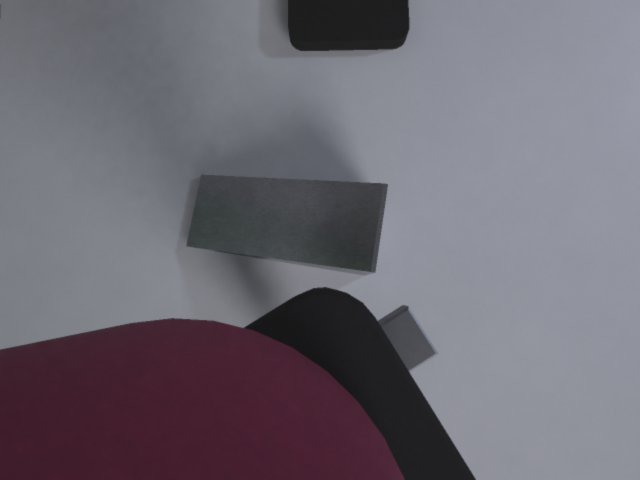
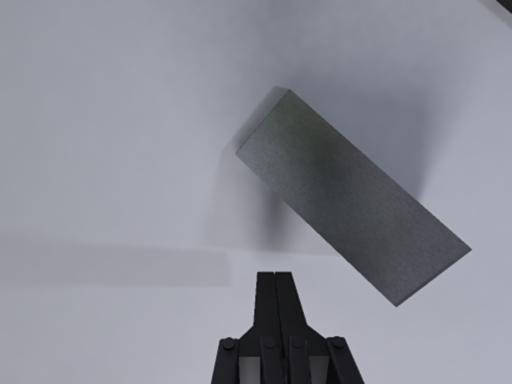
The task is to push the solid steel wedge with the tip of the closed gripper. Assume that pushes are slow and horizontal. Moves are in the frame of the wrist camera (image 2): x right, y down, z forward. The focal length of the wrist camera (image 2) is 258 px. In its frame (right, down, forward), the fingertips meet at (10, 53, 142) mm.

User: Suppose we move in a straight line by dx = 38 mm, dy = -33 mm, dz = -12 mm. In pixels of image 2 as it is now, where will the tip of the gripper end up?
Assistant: (351, 232)

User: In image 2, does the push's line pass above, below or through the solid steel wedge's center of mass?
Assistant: Below it

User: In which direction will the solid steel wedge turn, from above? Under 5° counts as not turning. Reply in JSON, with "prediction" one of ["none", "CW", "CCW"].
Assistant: {"prediction": "CCW"}
